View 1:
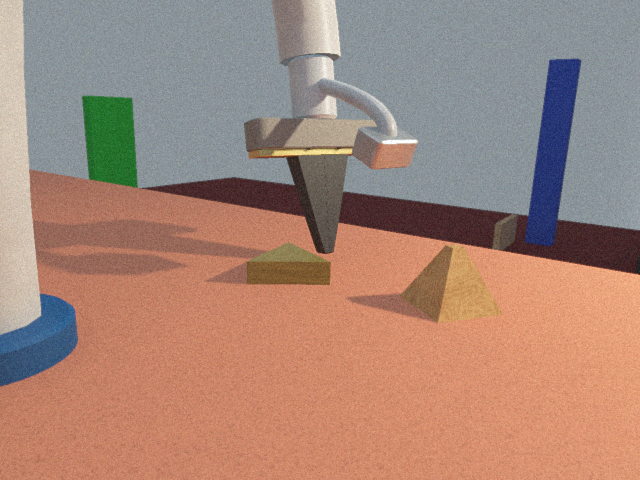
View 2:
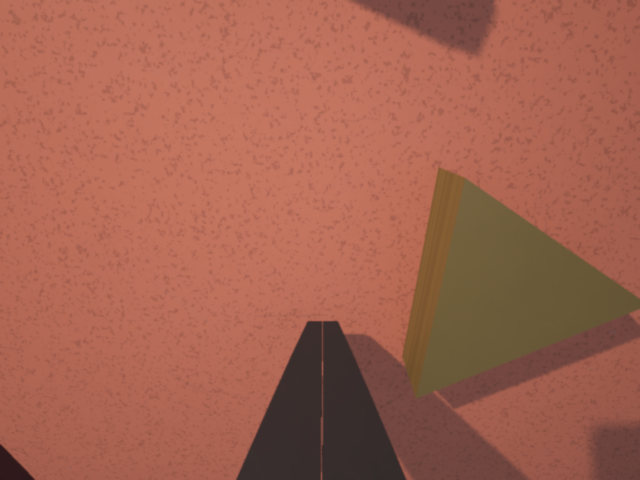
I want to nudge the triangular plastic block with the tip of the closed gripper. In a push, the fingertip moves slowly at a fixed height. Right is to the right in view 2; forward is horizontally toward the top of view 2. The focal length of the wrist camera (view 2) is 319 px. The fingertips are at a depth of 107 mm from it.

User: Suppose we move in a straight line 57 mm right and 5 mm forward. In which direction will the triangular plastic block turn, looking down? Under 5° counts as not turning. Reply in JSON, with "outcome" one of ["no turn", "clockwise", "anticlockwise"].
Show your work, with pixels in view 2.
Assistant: The push goes from (322, 333) to (496, 321).
In view 2, it goes mostly right.
The center of mass is at (490, 287).
The push's line passes below the center of mass.
Pushing right, below the center of mass, turns it counterclockwise.
Answer: {"outcome": "anticlockwise"}
